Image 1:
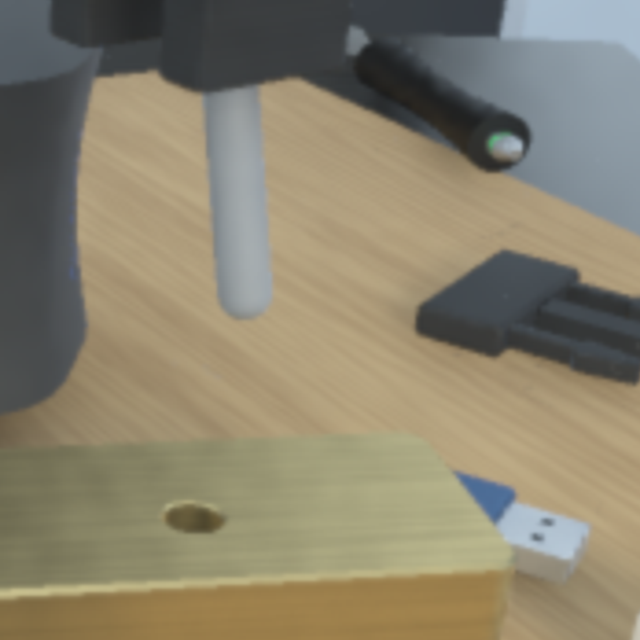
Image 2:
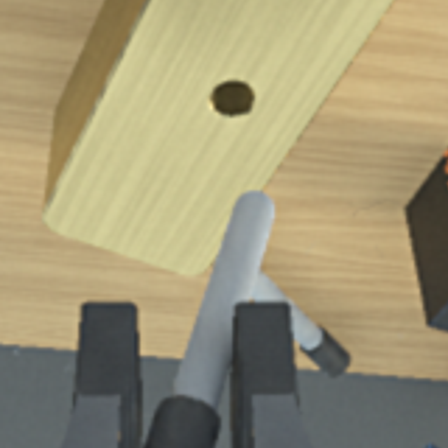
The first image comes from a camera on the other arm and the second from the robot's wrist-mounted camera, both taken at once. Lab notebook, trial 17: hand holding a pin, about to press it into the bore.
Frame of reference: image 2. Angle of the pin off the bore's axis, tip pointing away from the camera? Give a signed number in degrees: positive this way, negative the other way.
1

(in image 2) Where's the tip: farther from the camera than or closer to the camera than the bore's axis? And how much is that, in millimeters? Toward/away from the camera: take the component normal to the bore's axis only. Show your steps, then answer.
Image 2: tip at (258, 198), bore at (232, 100)
Image 1: tip at (246, 319), bore at (193, 517)
Let g be the gap along the axis, d the offset away from image 2's camera, and s the offset to the right in image 2
s ≈ 3.1 mm
In image 2 it looks 13.9 mm out along the axis: 0.6 g + 0.8 d - 0.01 s = 13.9
In image 1 it looks 22.4 mm out along the axis: 0.87 g - 0.37 d - 0.33 s = 22.4
Solving: g = 26.0 mm, d = -2.1 mm
So: Closer, 2.1 mm

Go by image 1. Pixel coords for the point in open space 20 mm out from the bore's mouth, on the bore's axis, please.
(209, 363)

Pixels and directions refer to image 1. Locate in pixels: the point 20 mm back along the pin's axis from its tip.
(233, 137)

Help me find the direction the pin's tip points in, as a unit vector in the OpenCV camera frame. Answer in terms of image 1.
[0.11, 0.95, 0.28]

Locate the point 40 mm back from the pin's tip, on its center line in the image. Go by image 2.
(190, 412)

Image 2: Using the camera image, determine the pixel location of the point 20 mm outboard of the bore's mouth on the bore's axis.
(236, 182)

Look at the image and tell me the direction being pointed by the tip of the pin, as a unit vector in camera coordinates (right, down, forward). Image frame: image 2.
[0.24, -0.77, 0.59]

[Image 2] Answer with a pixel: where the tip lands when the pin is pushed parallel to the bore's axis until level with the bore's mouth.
(250, 88)

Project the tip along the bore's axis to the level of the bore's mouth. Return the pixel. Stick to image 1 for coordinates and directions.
(223, 522)
